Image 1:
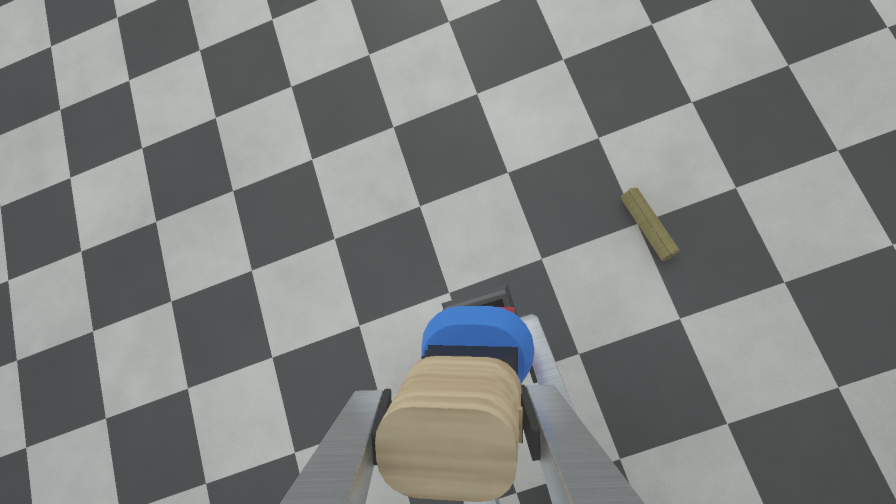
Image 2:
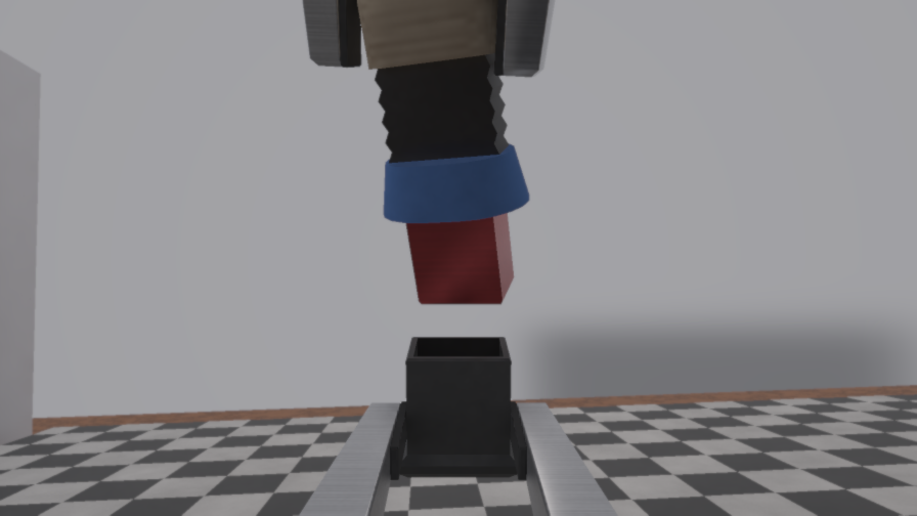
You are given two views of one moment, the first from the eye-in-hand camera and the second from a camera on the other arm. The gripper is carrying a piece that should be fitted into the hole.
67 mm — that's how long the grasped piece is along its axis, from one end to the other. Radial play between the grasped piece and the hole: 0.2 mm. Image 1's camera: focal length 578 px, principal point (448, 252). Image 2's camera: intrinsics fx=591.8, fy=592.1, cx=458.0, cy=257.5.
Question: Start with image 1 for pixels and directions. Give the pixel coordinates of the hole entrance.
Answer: (480, 326)

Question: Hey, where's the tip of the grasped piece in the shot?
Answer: (484, 326)

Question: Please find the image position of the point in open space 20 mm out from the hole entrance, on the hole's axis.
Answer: (477, 335)

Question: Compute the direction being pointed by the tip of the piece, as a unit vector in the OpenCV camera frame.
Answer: [0.16, -0.19, 0.97]

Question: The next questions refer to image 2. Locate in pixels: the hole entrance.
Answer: (458, 347)

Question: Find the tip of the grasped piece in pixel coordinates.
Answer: (467, 292)

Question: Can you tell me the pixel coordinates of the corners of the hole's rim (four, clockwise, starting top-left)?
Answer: (417, 338), (499, 338), (503, 356), (413, 356)

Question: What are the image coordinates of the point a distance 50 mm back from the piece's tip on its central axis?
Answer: (431, 23)

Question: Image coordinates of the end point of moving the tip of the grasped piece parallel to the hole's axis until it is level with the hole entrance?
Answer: (467, 345)

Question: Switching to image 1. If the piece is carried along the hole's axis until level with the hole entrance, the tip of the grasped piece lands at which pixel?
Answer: (485, 321)

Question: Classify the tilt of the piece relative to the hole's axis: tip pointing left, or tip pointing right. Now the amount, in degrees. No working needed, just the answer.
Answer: Right, 4°

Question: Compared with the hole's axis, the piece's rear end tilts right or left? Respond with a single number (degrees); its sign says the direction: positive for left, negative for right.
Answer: 4

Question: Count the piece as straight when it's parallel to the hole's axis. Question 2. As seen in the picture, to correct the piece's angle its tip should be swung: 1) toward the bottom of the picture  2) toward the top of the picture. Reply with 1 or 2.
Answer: 1

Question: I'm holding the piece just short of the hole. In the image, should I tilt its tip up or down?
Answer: Down

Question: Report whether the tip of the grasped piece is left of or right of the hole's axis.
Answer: Right

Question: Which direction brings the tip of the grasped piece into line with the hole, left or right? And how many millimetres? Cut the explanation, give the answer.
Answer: Left, 1.5 mm

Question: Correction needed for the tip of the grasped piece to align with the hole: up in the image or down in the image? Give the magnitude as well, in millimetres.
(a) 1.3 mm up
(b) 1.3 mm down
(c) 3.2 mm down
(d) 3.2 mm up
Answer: b

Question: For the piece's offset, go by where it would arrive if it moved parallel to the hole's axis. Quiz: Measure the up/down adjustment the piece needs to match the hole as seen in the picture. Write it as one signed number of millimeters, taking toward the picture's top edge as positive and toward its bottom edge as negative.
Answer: -1.3 mm

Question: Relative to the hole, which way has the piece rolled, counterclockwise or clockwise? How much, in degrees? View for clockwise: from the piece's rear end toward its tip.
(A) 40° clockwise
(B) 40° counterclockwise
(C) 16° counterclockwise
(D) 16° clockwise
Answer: D

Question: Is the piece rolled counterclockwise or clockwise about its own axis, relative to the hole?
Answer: Clockwise
